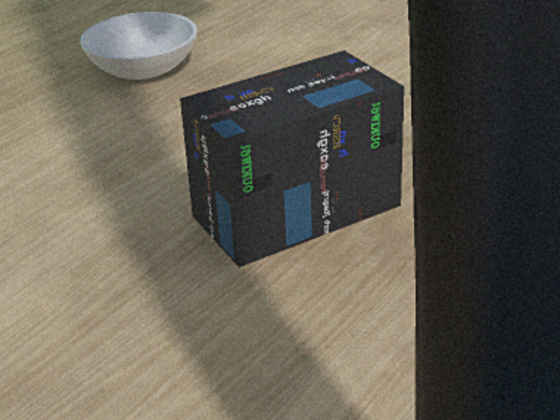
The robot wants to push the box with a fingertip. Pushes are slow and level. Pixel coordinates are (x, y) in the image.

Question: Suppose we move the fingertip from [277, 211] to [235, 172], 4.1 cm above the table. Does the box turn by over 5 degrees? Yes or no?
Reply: Yes
